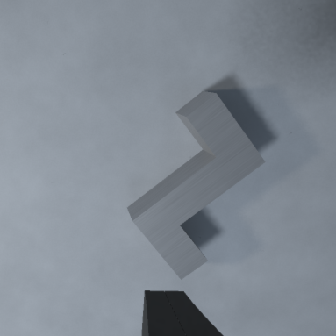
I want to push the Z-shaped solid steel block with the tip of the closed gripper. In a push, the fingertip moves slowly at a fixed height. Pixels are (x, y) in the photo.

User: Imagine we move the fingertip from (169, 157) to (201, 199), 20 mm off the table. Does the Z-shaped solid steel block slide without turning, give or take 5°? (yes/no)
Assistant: yes
